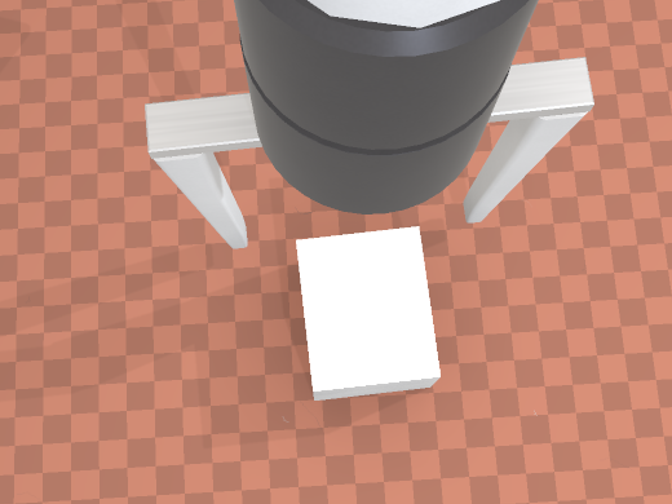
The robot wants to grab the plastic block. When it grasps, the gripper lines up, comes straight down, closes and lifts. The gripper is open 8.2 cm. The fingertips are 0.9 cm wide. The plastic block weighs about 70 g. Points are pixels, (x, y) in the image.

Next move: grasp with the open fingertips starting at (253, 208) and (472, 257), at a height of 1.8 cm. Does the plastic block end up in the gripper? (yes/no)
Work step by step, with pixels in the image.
Way in: clear.
The fingers overlap it by 1.6 cm from their tips.
They meet a corner or a slope.
That's too steep for friction to hold.
Answer: no
